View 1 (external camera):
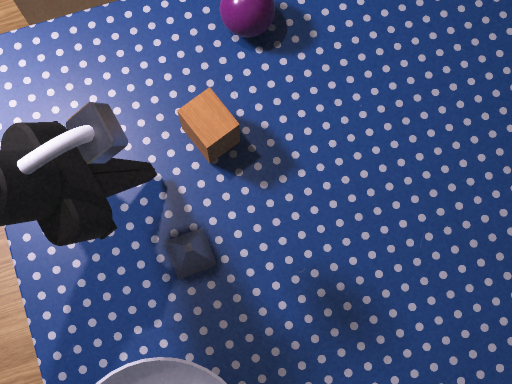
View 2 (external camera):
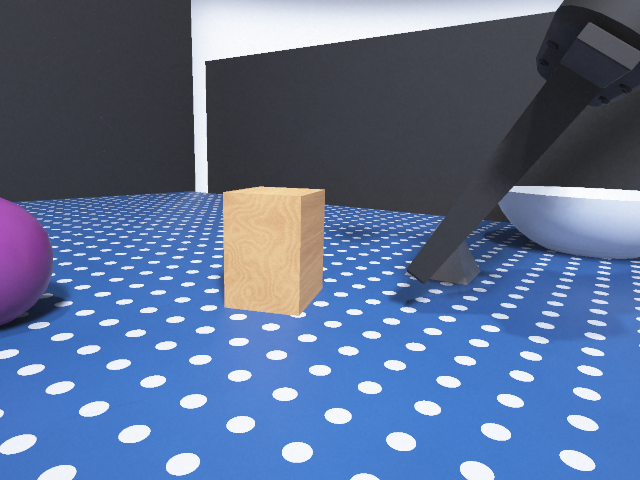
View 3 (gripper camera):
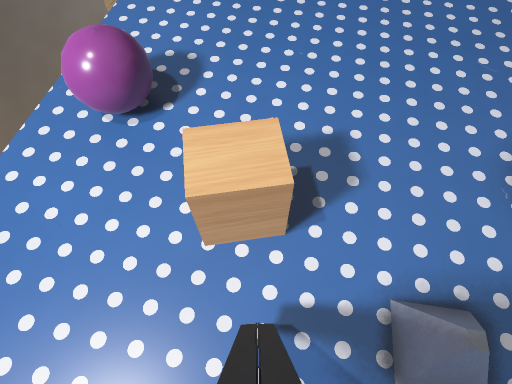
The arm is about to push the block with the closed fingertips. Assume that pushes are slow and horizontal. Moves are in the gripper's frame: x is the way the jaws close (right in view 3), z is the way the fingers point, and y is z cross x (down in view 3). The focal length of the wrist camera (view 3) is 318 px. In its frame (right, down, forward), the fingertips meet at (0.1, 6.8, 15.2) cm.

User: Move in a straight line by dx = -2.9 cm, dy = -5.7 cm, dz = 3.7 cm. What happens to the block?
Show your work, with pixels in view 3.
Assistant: The push goes from (257, 334) to (205, 210).
In view 3, it goes mostly up.
The center of mass is at (238, 186). Projected to the push's height, it's at (239, 195).
The push's line passes left of the center of mass.
Pushing up, left of the center of mass, turns it clockwise.
Answer: It slides, and turns clockwise by about 25° (seen from above).

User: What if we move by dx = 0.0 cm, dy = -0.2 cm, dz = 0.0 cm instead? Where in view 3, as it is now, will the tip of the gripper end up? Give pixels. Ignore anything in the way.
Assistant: (258, 329)

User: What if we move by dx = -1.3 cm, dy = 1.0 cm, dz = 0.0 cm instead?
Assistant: (230, 354)

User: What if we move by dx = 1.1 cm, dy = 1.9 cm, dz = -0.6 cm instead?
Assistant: (281, 380)
